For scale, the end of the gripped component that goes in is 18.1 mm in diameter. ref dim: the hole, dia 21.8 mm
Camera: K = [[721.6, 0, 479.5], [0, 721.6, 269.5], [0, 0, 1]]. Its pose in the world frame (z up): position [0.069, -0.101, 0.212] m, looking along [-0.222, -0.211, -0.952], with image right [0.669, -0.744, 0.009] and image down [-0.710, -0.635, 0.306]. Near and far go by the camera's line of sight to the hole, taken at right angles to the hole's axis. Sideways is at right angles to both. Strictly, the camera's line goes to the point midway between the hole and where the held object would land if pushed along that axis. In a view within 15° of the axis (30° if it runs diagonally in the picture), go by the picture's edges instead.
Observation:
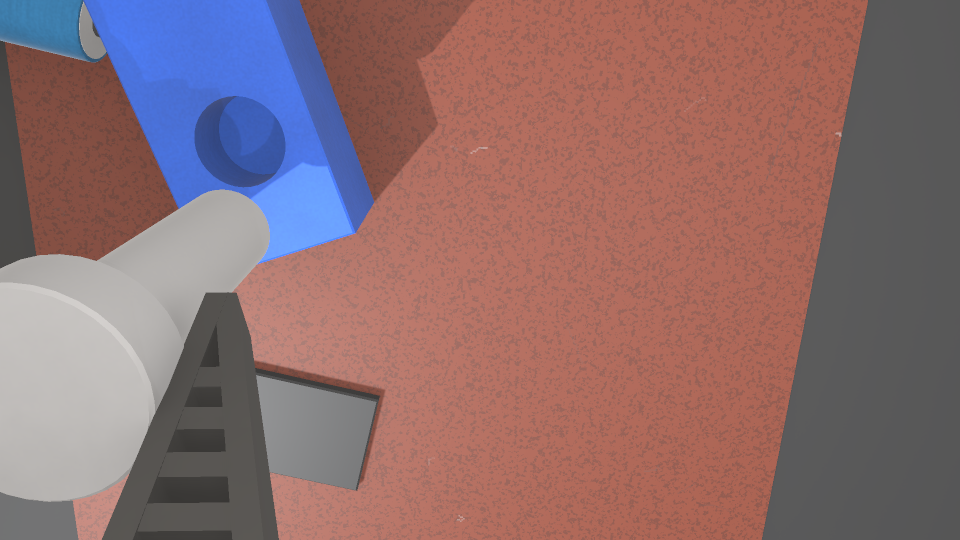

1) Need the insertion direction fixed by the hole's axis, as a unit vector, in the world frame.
[0.00, 0.00, -1.00]

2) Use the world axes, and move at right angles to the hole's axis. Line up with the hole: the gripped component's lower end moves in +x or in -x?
+x

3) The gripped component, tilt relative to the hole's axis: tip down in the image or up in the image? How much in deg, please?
Up, 0.9°

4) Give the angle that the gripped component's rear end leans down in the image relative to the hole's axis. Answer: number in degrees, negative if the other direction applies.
0.9

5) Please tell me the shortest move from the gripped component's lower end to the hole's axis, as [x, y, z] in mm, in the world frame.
[8.2, 13.1, 0.0]

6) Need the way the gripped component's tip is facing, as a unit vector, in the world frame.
[0.01, 0.01, -1.00]
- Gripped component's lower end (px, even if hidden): (229, 229)
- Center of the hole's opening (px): (240, 142)
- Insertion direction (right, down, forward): [-0.01, -0.31, 0.95]
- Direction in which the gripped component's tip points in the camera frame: [-0.01, -0.32, 0.95]

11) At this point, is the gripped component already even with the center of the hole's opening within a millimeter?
No
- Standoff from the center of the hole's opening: 25.8 mm
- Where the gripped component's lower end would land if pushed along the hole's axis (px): (263, 202)
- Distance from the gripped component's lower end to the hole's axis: 15.4 mm
